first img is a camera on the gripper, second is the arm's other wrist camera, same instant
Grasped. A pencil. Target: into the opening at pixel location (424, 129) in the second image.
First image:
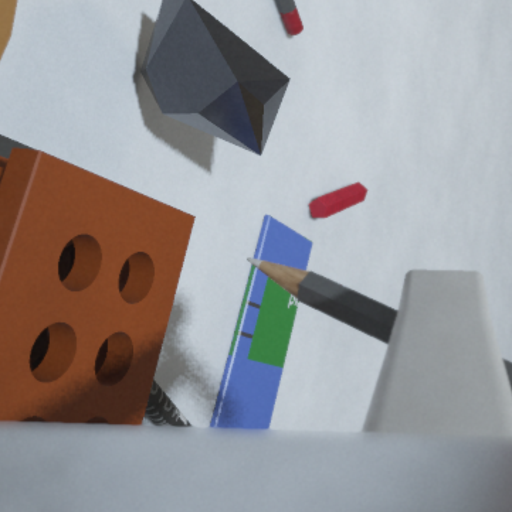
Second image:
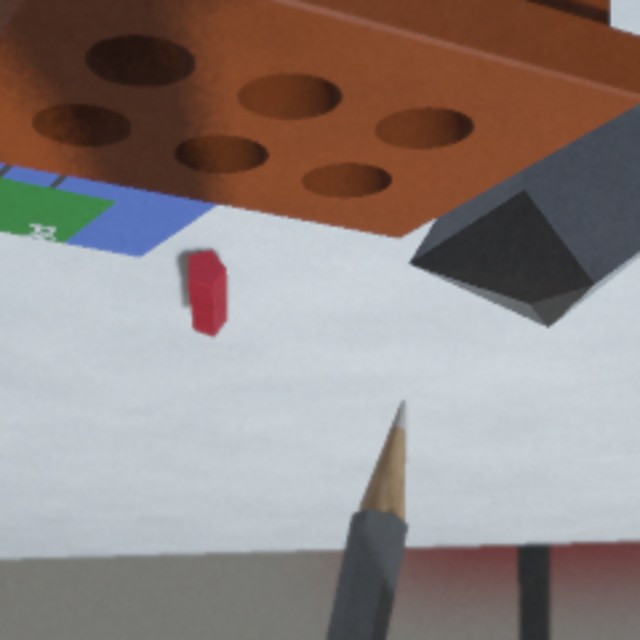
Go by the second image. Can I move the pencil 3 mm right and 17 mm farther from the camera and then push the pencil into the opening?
Not yet. That move goes the wrong way. Swing the pencil's back end 11° right and 10° farther from the camera, pivoting on its leading end. Move the pencil 3 mm right and 17 mm closer to the camera. Then guide it straight in.
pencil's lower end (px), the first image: (247, 258)
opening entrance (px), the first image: (80, 262)
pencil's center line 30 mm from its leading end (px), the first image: (367, 315)
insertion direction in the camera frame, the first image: [-0.93, -0.06, 0.36]
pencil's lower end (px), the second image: (403, 401)
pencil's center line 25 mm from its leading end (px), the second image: (365, 590)
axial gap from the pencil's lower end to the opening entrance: 27 mm
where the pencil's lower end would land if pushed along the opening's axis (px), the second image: (402, 186)
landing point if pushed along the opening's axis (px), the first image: (140, 244)
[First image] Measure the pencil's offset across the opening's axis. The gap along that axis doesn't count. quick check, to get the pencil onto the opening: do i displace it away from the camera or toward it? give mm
toward the camera, 16 mm
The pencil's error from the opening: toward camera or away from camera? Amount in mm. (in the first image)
Away from camera, 16 mm.
